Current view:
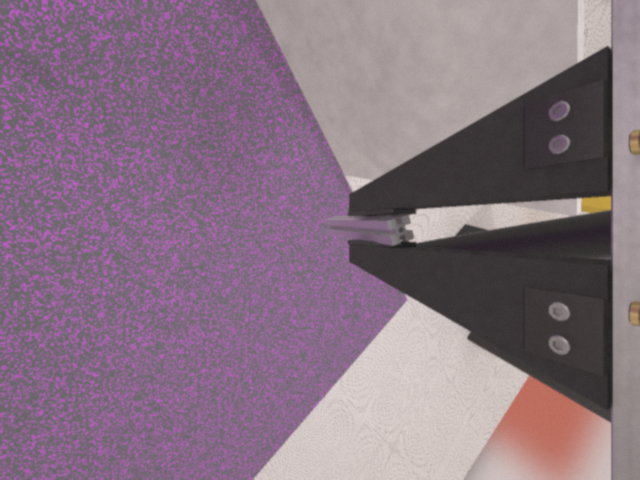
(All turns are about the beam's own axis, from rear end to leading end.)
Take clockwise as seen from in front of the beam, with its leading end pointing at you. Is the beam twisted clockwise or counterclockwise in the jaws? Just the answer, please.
Clockwise
